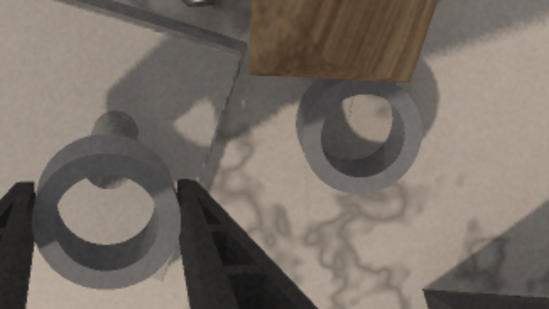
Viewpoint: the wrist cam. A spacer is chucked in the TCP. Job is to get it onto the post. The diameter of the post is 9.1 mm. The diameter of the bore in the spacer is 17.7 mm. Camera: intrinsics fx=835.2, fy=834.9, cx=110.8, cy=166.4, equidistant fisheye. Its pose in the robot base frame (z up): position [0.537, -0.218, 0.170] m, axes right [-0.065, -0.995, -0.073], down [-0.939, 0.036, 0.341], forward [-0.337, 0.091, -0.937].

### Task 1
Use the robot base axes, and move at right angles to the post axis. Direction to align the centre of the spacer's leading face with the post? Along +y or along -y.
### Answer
-y

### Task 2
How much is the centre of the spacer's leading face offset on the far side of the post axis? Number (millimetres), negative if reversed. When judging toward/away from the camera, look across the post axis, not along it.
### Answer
6.1

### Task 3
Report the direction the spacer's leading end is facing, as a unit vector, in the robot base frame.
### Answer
[0.00, 0.08, -1.00]

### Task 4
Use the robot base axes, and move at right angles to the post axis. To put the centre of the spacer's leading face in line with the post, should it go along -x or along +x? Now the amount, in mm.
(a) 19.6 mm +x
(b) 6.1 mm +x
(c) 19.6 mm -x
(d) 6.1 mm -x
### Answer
b

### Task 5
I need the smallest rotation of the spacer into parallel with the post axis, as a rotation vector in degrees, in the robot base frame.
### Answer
[-5, 0, 0]

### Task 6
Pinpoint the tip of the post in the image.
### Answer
x=107, y=165

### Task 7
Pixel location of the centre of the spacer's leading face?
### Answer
x=106, y=199

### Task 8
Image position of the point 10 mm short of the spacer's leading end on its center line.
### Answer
x=106, y=222

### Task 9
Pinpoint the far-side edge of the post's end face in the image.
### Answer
x=102, y=188

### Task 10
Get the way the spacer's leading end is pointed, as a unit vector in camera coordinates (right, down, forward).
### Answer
[-0.01, -0.34, 0.94]

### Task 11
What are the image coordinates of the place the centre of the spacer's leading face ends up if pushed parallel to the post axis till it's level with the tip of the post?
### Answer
x=106, y=197

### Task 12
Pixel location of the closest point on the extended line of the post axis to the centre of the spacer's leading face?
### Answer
x=107, y=167
